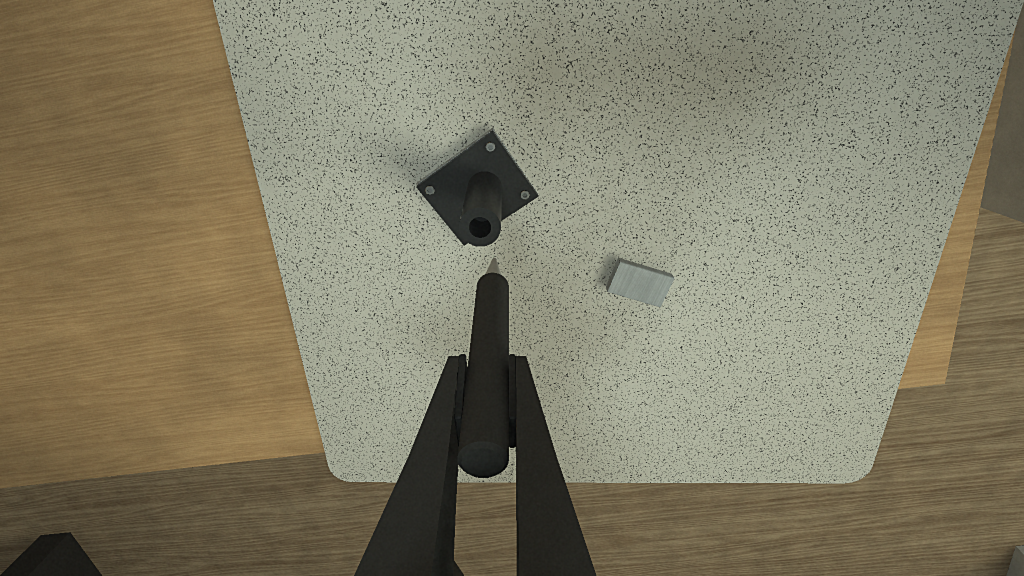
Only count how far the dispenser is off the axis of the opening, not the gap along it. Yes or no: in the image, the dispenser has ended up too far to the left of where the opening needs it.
No
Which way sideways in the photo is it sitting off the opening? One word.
right
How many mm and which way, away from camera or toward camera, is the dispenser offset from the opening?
3.5 mm toward the camera.
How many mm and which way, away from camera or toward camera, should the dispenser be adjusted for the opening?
3.5 mm away from the camera.
